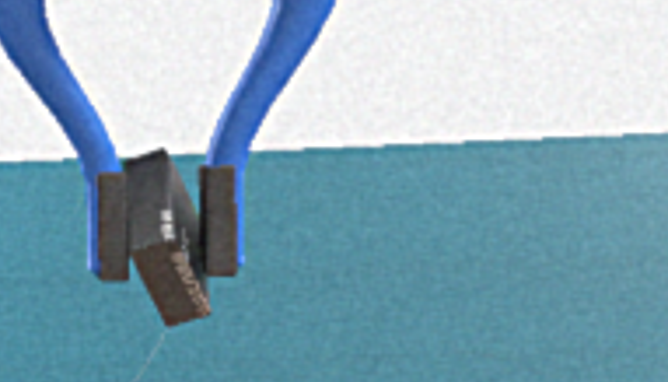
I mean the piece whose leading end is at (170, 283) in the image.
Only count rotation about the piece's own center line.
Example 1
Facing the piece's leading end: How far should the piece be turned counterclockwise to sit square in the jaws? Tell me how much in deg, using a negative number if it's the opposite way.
-20.0
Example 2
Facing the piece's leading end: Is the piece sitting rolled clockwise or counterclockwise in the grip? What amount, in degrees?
counterclockwise, 20.0 degrees
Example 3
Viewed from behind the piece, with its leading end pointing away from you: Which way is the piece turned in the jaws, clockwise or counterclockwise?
clockwise
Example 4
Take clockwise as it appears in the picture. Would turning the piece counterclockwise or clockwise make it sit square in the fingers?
clockwise
